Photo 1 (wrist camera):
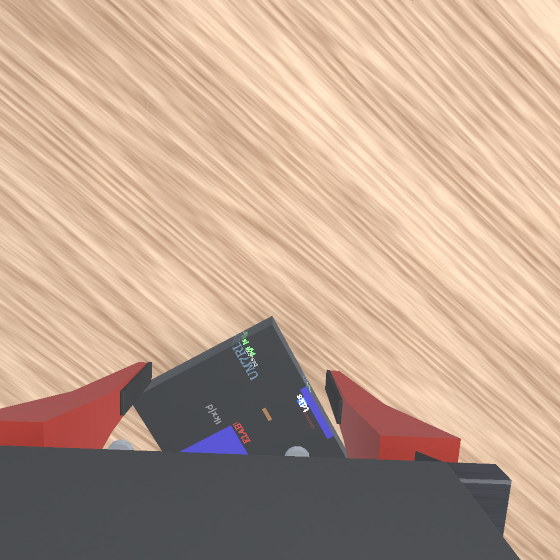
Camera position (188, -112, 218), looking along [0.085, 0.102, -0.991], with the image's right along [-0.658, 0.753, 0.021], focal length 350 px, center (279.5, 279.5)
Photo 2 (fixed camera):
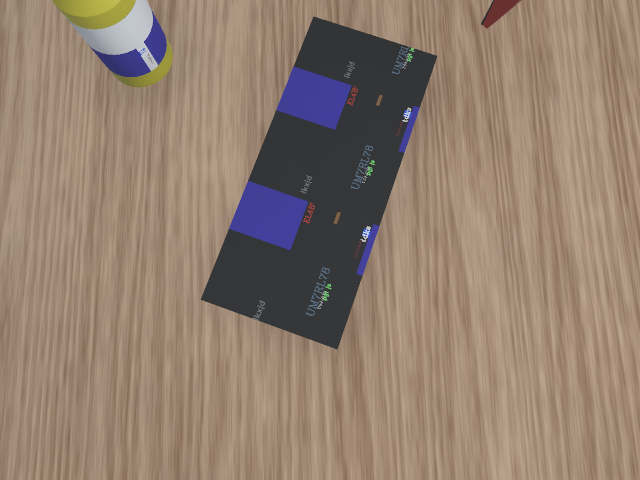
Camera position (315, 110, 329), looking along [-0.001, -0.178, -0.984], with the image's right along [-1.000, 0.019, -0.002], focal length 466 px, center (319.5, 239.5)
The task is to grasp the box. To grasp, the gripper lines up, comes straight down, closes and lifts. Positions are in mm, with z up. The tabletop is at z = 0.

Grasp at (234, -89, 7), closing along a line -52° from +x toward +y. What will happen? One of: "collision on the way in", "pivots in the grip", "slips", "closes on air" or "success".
slips
